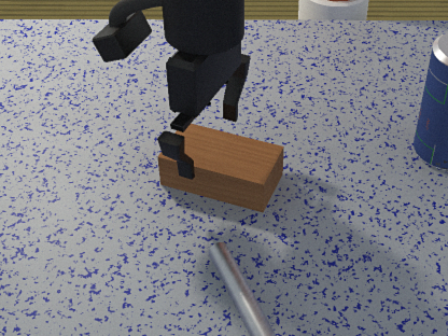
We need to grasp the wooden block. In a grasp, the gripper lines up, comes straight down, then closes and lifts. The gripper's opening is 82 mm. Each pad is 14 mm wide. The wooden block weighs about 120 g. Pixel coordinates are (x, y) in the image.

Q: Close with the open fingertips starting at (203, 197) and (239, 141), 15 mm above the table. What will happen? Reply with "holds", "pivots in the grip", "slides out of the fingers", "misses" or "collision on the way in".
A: holds
